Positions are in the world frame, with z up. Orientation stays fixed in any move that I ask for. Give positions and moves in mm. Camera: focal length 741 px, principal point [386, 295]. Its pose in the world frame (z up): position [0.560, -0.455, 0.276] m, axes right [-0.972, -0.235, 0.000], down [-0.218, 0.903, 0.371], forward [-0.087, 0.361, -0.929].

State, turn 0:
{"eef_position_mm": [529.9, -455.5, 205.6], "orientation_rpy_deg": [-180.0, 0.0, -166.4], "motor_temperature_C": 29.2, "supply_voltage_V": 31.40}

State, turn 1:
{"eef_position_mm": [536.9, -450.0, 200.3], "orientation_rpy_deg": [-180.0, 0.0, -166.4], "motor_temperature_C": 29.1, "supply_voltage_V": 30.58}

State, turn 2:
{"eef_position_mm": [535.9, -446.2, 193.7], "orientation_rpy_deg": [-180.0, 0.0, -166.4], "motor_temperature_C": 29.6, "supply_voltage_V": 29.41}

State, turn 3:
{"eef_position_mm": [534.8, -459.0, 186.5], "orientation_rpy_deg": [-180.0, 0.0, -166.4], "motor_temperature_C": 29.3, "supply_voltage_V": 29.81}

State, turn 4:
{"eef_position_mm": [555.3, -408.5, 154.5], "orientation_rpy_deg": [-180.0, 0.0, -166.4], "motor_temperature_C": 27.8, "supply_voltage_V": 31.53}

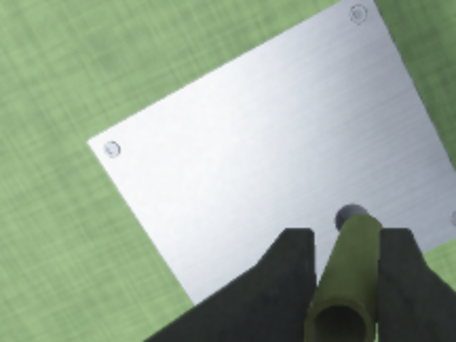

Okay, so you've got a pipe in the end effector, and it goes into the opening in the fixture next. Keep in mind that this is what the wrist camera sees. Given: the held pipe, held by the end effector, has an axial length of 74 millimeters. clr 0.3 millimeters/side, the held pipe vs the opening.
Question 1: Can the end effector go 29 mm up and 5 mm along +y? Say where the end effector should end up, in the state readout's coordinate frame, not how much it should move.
[555.3, -403.5, 183.5]
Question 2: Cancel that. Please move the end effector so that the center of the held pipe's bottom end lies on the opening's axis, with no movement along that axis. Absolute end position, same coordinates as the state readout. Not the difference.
[557.2, -395.1, 154.5]
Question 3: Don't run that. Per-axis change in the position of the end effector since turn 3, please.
[20.5, 50.5, -32.0]
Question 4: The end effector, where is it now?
[555.3, -408.5, 154.5]
